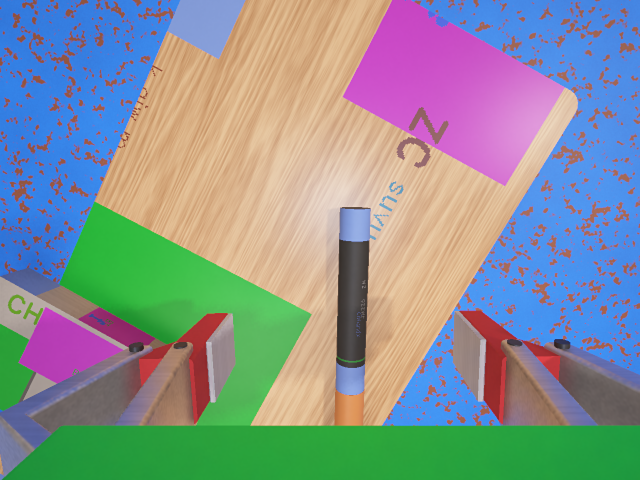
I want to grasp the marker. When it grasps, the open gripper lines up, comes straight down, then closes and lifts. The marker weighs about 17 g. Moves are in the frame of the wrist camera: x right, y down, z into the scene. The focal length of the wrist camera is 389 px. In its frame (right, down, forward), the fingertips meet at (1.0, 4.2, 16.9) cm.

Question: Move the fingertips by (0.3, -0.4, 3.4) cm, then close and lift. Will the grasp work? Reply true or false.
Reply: false

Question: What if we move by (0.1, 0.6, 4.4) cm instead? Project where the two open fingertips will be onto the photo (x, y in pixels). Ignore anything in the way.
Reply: (253, 328) and (427, 327)
